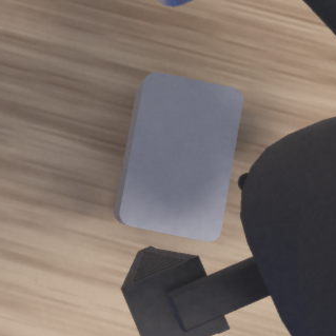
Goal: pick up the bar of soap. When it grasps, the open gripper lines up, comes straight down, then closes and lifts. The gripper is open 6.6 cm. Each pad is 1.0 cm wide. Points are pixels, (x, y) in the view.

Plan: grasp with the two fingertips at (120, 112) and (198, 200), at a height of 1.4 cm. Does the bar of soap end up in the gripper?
No
